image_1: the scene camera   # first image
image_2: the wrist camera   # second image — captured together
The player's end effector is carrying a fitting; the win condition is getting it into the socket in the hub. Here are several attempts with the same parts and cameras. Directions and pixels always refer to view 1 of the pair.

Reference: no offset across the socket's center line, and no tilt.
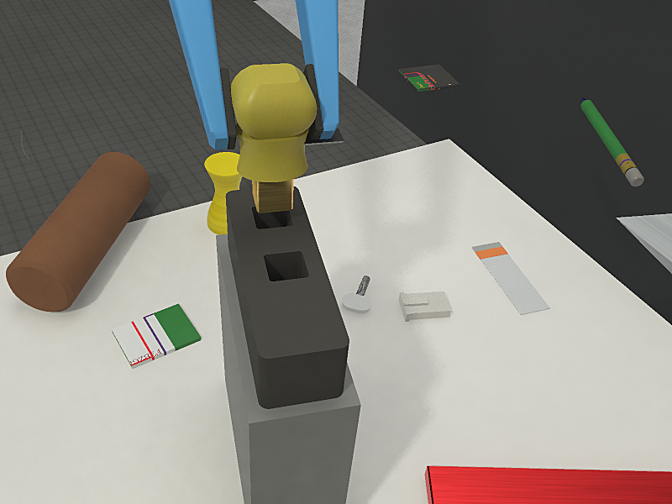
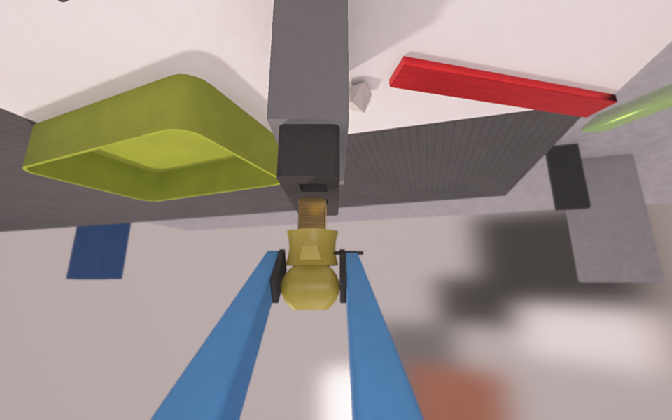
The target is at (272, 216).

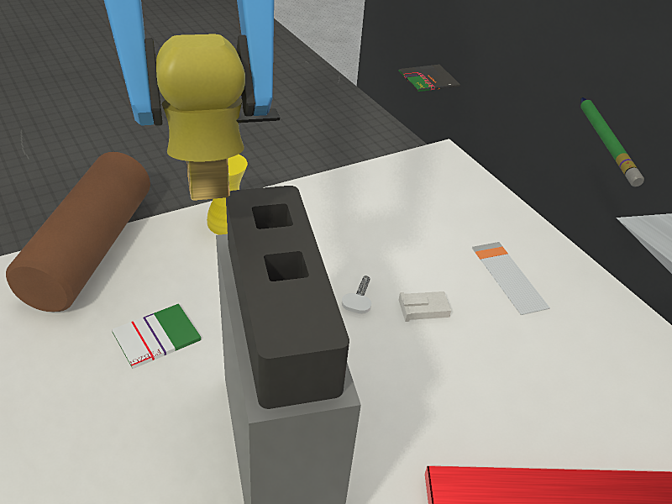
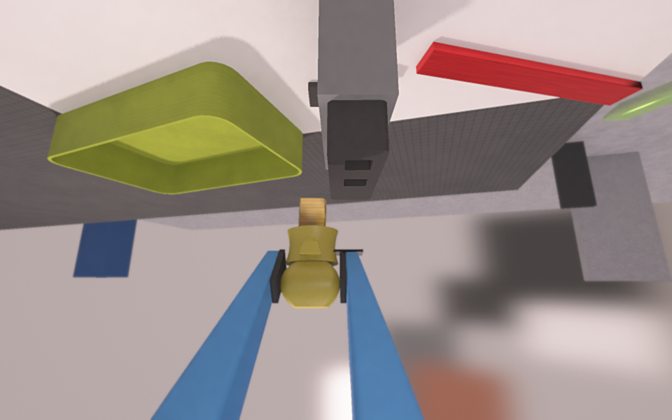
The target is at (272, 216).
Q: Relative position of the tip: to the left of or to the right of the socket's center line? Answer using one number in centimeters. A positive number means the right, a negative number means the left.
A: -1.8

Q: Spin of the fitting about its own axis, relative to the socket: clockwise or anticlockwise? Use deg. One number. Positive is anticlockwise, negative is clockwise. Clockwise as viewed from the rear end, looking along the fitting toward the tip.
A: 0

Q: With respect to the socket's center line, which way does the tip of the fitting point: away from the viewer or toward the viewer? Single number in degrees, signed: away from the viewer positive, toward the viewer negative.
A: -9

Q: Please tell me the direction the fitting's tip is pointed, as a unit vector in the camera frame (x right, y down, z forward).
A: [-0.04, 0.84, 0.54]
